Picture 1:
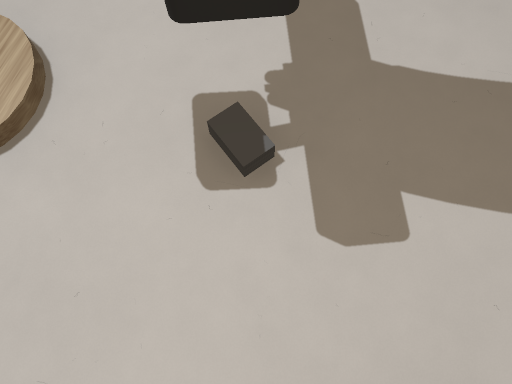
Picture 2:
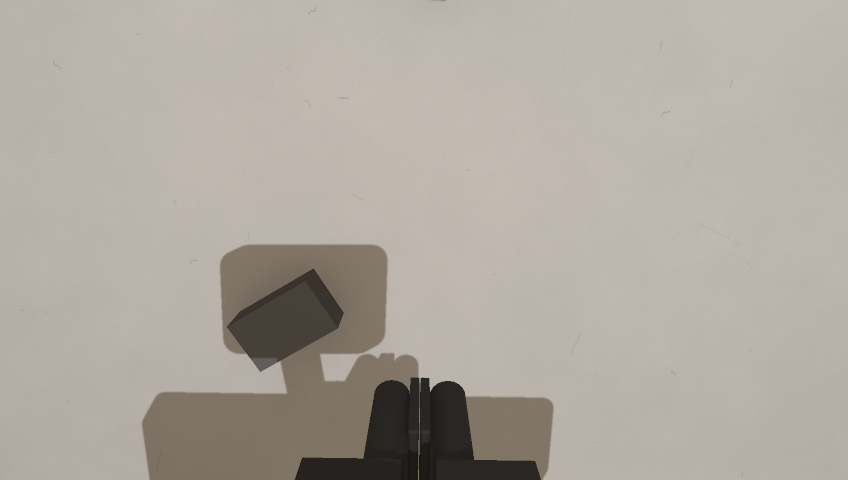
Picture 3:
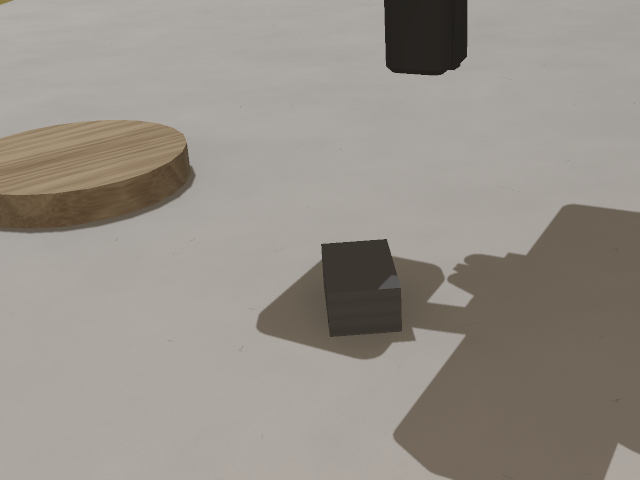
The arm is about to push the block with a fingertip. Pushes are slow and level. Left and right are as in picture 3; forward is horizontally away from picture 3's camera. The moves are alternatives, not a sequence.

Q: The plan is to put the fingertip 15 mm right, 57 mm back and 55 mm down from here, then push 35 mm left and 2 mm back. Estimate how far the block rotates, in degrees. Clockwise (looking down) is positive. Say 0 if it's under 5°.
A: 39

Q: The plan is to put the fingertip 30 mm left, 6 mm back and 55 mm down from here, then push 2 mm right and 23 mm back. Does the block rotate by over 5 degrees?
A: No

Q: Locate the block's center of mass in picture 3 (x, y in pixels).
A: (359, 285)

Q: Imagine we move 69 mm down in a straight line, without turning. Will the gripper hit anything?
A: Yes
